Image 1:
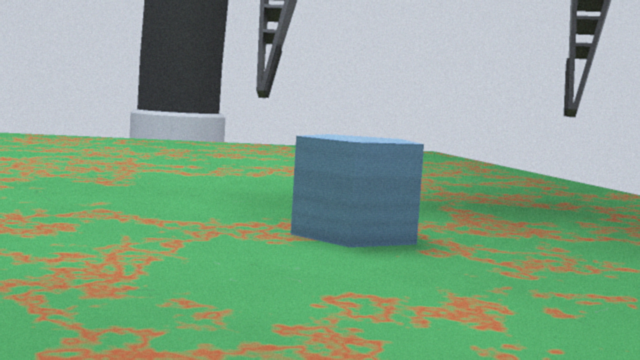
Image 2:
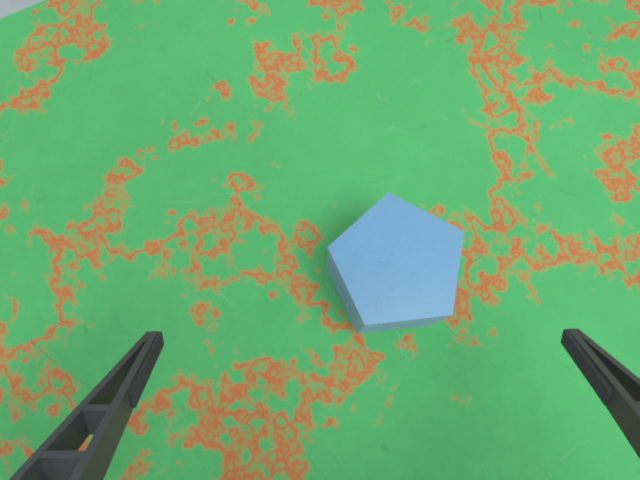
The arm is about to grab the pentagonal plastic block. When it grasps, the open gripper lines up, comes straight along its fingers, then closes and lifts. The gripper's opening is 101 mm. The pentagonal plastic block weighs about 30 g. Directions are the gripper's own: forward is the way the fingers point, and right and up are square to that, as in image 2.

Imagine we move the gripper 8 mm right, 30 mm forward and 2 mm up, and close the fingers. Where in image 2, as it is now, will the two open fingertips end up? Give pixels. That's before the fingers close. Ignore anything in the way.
(215, 273) and (547, 271)

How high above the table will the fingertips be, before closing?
22 mm

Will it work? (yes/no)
yes

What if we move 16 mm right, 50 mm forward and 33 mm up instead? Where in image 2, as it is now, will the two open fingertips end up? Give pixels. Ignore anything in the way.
(243, 157) and (564, 154)

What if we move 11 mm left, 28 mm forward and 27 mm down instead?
(164, 355) and (474, 353)
